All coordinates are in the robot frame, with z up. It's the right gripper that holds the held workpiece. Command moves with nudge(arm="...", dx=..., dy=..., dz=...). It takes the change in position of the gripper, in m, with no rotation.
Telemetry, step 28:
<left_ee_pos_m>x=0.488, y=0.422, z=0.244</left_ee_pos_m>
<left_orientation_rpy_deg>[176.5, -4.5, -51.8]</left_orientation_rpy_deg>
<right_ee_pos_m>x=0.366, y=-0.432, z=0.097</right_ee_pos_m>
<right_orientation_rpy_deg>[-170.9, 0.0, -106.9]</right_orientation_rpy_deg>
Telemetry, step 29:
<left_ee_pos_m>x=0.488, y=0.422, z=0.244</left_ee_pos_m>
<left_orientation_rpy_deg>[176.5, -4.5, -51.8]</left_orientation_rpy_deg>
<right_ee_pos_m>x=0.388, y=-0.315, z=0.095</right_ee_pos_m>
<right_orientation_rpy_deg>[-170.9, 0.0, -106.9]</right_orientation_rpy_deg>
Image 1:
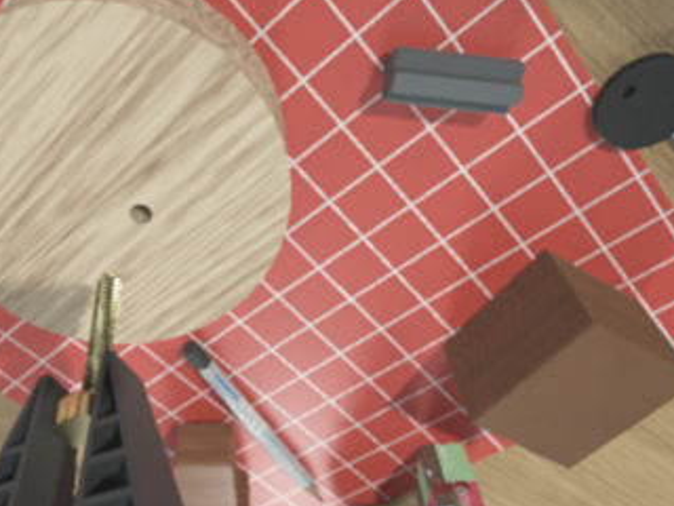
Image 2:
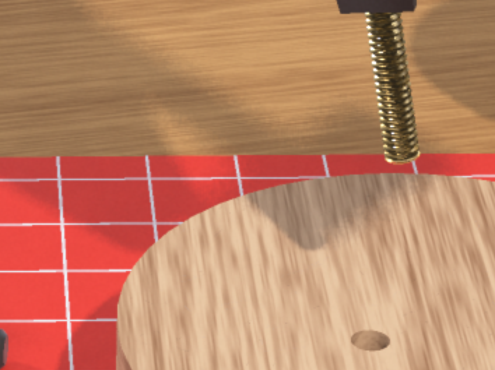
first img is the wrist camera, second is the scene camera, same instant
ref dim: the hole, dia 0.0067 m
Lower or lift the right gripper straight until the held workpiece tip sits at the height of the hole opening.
nudge(arm="right", dx=0.000, dy=0.000, dz=-0.034)
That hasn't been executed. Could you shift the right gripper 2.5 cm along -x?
nudge(arm="right", dx=-0.025, dy=0.000, dz=0.000)
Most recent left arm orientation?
[176.5, -4.5, -51.8]
